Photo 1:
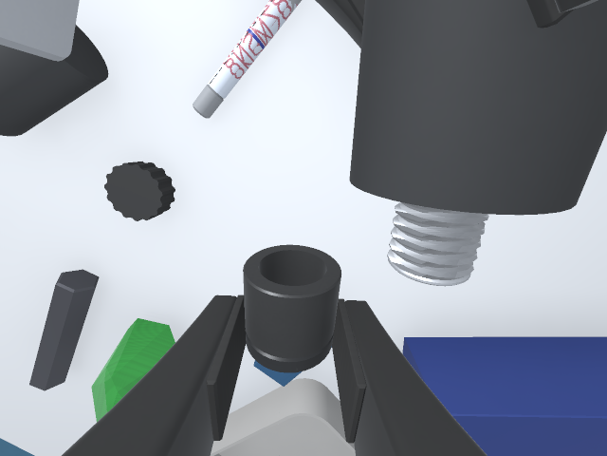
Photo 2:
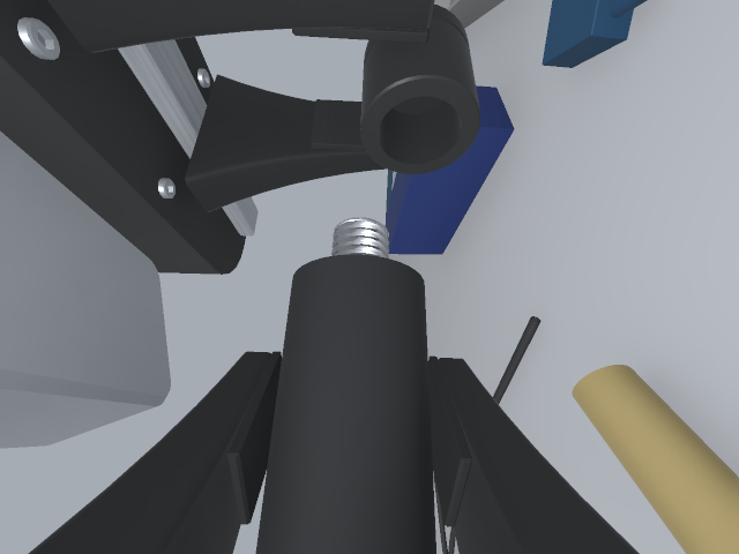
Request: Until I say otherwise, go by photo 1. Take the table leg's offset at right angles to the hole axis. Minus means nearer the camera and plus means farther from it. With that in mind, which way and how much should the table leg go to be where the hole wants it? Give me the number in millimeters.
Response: +4 mm

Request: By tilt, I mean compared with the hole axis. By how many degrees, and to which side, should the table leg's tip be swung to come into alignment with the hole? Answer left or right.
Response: 3.0 degrees, left

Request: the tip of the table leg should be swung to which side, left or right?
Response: left

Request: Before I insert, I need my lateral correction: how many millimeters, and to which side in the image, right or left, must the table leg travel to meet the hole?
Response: 29 mm, left

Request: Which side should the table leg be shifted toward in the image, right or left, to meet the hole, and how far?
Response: Left, 29 mm
